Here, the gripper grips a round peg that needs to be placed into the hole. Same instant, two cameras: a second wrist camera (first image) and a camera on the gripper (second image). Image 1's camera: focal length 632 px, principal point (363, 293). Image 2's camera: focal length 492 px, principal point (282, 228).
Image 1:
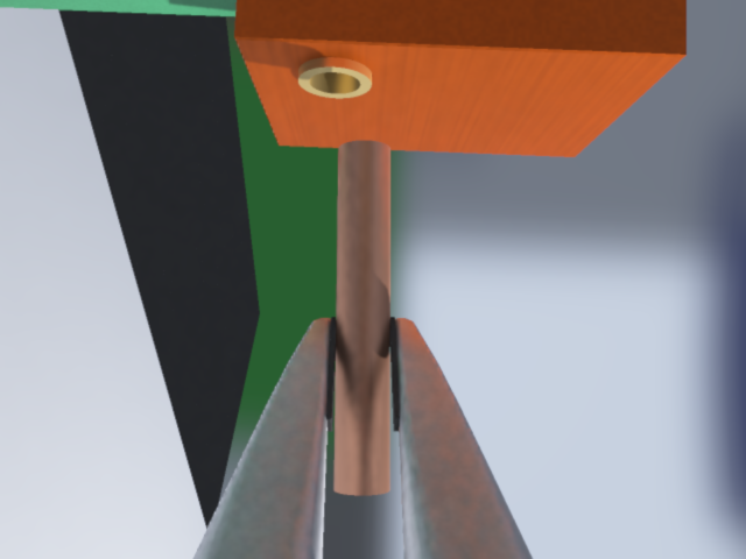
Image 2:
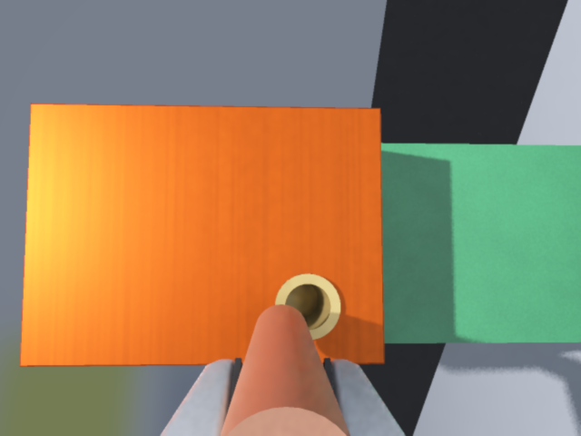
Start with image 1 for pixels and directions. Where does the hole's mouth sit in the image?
(334, 83)

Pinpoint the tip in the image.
(364, 149)

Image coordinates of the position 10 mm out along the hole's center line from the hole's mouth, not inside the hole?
(332, 133)

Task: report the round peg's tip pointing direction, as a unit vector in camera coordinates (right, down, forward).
[0.01, -0.99, 0.12]

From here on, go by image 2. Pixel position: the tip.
(281, 330)

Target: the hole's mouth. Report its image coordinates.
(307, 306)

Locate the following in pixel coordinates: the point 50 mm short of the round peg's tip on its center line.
(284, 422)

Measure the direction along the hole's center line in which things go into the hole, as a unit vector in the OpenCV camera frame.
[-0.04, 0.08, 1.00]

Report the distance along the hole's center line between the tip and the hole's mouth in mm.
14.0 mm

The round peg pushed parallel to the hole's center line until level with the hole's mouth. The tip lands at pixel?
(278, 322)

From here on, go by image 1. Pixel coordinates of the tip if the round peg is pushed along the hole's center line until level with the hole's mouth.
(367, 77)

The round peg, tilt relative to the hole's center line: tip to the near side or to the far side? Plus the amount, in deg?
Far side, 1.8°

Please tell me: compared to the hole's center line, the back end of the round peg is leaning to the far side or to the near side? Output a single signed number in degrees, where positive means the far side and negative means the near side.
-1.8

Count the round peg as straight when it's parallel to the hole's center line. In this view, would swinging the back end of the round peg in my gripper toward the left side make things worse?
No

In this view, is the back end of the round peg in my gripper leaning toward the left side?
No

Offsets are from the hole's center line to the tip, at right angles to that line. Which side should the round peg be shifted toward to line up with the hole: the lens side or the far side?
the far side

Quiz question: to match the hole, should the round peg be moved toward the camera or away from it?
Away from it
